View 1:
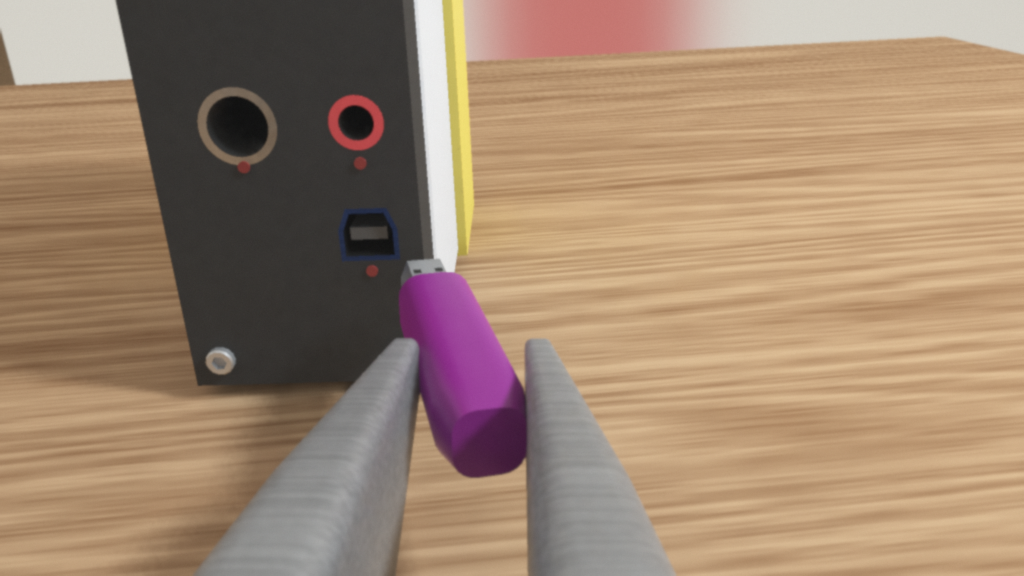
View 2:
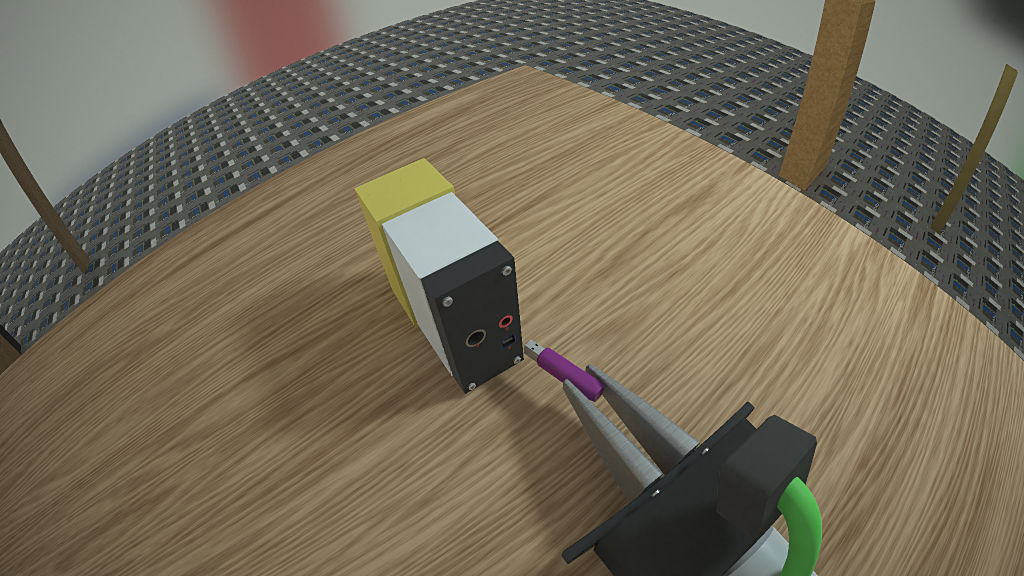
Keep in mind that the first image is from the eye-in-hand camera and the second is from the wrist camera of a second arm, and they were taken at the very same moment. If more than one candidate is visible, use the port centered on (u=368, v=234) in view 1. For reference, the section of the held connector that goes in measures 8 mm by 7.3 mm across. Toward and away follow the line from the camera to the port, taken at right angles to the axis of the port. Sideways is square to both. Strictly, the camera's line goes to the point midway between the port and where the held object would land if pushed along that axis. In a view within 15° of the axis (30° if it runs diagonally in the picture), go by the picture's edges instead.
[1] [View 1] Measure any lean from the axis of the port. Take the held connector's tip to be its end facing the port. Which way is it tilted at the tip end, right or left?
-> left
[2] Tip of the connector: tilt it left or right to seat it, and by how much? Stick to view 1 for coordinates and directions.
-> Right by 12°
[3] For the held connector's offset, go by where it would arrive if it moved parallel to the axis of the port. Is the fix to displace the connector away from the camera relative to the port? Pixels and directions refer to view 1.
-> No
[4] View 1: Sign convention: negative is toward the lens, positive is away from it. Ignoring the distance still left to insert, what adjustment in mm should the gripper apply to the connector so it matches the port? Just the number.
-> -2.2
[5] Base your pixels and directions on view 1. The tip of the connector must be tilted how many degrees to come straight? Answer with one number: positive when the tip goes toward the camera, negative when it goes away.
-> +7°
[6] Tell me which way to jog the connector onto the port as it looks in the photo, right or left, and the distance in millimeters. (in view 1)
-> Left, 11.5 millimeters
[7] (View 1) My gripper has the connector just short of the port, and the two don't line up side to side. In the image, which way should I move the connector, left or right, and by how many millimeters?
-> Left, 11.5 mm
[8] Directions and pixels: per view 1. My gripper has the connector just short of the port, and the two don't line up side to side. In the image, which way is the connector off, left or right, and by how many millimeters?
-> Right, 11.5 mm
